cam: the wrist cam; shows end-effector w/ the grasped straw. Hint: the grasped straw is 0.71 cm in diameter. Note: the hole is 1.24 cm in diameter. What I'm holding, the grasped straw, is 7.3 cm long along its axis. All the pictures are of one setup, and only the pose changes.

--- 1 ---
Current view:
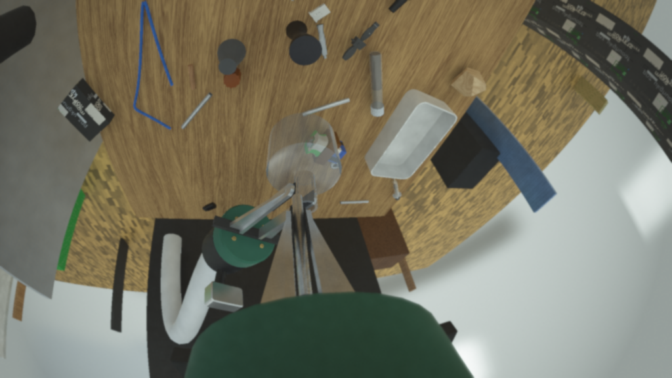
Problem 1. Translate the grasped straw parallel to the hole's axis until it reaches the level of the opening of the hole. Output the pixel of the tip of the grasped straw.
(297, 196)

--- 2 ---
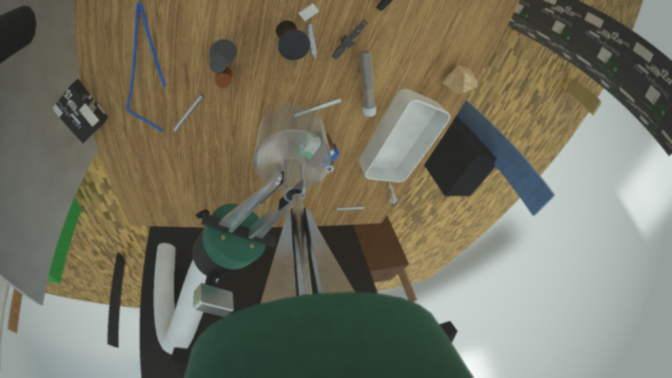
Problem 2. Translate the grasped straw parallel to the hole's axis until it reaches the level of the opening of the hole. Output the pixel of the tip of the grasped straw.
(296, 194)

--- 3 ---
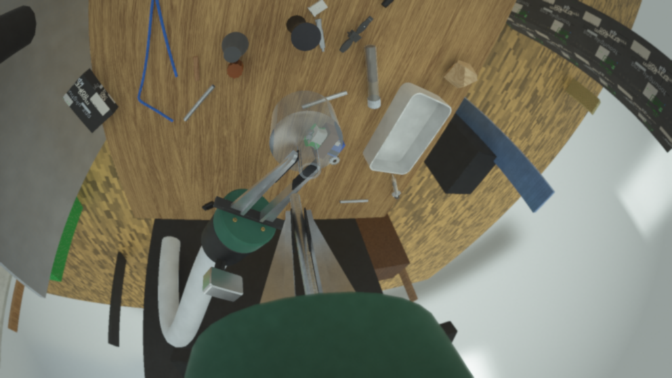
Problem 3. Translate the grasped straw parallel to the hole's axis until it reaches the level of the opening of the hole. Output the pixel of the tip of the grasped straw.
(293, 176)

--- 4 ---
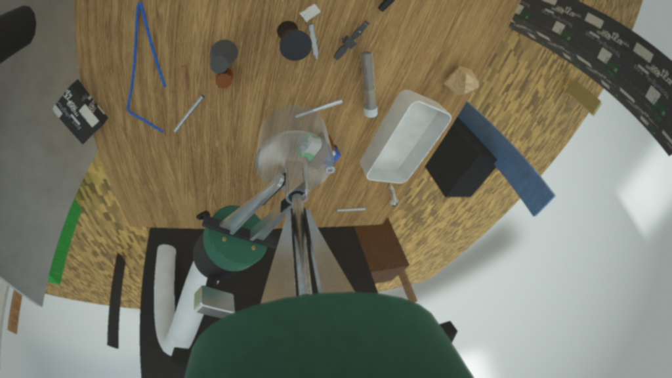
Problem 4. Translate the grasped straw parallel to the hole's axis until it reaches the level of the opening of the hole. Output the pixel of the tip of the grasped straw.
(297, 197)

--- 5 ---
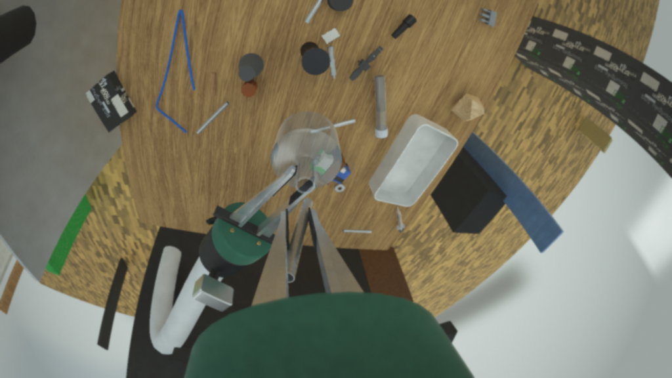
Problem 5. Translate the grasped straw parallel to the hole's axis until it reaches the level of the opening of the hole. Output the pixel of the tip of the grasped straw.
(308, 186)

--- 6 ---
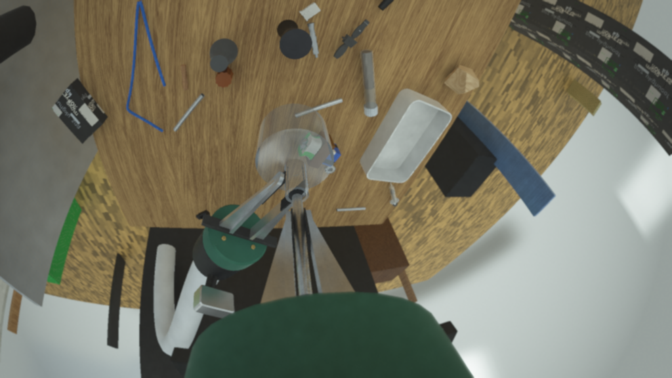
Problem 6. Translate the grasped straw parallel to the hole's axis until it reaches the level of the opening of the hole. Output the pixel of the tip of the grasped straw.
(297, 197)
